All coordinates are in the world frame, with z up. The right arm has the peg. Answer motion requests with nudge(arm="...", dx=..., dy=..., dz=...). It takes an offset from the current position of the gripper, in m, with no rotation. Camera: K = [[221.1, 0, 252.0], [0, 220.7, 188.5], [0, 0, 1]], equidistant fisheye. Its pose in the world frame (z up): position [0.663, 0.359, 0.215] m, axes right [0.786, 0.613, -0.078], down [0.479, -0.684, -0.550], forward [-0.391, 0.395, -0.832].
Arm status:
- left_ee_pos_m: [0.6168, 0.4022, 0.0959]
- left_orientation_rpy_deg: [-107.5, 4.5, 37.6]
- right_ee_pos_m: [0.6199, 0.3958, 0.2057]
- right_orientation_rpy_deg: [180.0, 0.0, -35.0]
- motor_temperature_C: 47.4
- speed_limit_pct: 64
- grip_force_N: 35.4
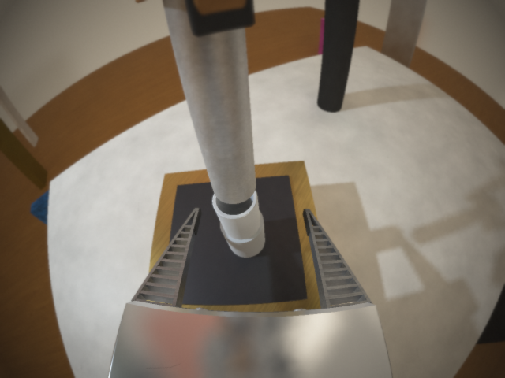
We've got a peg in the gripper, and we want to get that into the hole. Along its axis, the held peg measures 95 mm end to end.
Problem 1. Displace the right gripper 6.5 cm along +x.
nudge(arm="right", dx=0.0650, dy=0.0000, dz=0.0000)

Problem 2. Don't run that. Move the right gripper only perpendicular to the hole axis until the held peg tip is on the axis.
nudge(arm="right", dx=-0.0058, dy=0.0026, dz=0.0000)
